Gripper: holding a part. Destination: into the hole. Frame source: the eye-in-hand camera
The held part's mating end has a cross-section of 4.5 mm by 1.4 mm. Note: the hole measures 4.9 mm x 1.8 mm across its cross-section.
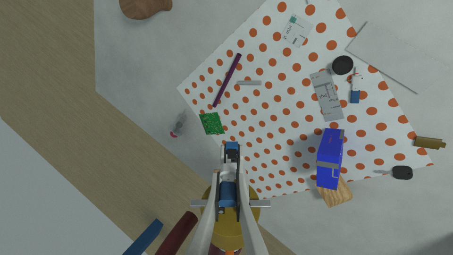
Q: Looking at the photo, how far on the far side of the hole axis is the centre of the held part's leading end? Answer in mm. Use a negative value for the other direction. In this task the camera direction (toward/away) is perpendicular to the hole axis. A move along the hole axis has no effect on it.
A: -2
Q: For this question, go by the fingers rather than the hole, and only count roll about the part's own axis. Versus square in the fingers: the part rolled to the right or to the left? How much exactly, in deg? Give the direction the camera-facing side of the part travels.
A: Can't tell exactly from this view: probably between 38° left and 22° right. I'd look again from closer, or from another side.
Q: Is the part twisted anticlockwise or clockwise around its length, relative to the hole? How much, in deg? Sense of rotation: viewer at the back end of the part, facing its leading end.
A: Unclear from this view: probably between 52° clockwise and 9° anticlockwise. A closer look or another angle would help.
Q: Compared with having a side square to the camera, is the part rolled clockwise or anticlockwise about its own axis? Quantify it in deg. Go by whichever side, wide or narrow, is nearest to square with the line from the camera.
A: Unclear from this view: somewhere between 15° clockwise and 46° anticlockwise. A closer look or another angle would help.
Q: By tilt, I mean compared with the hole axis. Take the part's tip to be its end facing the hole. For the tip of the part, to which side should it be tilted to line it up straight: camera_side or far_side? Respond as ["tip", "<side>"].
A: ["tip", "camera_side"]
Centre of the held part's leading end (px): [228, 159]
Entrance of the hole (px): [232, 160]
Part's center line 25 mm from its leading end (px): [228, 175]
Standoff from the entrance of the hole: 1 mm
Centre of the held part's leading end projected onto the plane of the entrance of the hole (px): [228, 159]
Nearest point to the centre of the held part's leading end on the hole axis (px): [232, 160]
